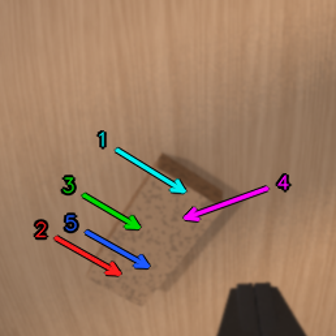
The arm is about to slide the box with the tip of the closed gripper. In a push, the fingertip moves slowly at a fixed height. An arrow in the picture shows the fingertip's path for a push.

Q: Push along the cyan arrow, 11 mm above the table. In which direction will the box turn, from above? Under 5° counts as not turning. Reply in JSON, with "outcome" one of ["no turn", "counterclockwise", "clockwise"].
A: {"outcome": "clockwise"}
